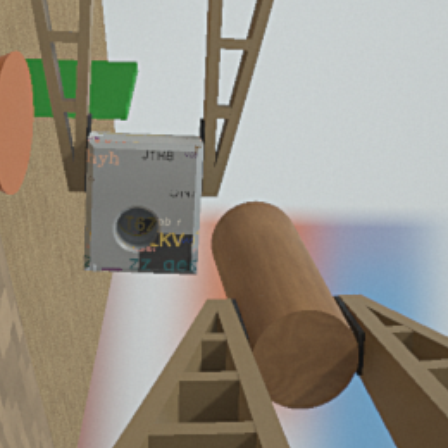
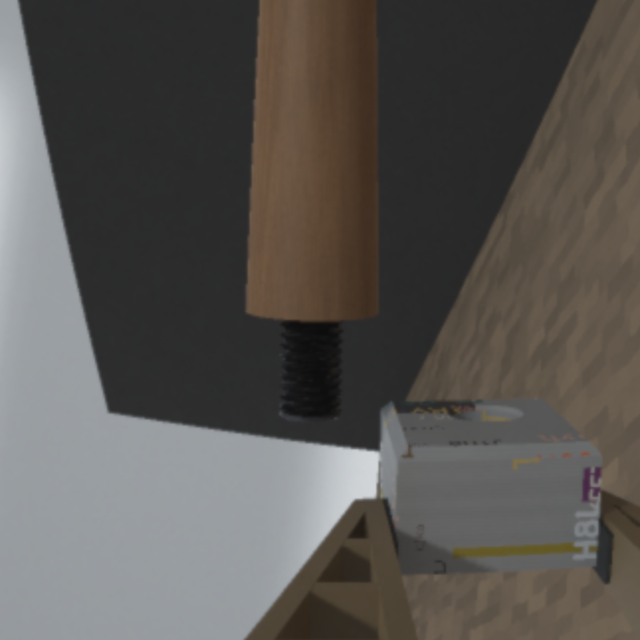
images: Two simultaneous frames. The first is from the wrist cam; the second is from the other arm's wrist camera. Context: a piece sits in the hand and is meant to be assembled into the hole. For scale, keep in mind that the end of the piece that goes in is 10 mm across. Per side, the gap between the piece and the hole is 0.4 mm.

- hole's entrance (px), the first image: (137, 229)
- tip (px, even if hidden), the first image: (247, 227)
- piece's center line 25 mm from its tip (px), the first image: (258, 252)
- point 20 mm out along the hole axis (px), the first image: (136, 249)
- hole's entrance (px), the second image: (485, 413)
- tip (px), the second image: (310, 415)
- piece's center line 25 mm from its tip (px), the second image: (313, 256)
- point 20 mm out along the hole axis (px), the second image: (487, 288)
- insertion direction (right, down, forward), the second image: [0.00, 1.00, -0.01]
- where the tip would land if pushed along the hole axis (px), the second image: (310, 417)
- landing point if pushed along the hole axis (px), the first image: (247, 227)

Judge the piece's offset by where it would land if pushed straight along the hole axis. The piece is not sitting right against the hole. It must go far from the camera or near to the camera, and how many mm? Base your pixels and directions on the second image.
Far from the camera, by 4 mm.

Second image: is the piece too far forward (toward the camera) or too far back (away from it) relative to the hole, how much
too far forward, 4 mm

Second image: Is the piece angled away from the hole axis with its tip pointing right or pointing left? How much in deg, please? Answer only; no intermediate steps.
1 degree left

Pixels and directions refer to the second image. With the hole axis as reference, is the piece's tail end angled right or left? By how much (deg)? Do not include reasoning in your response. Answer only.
1 degree right

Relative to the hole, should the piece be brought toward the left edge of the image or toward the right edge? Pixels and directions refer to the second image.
It should be brought toward the right edge.

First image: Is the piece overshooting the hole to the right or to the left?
right
